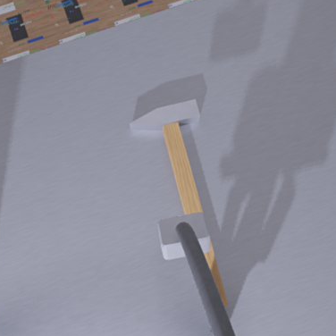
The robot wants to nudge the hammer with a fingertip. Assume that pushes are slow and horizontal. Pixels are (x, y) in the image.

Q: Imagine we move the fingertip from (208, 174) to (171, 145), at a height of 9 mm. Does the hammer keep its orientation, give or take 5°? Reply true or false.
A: false
